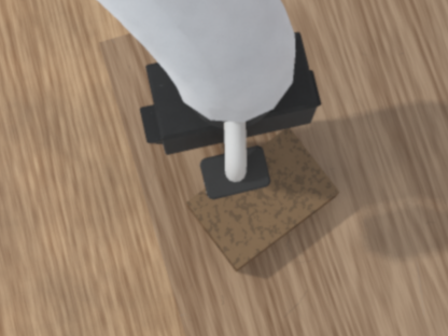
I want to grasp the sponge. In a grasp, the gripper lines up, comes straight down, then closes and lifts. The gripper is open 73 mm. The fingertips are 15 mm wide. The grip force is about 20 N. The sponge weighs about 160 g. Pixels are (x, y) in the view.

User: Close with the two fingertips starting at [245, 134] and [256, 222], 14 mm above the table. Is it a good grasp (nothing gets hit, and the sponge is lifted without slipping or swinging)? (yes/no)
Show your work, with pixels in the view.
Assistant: Way in: a finger hits the sponge at [249, 223].
Answer: no
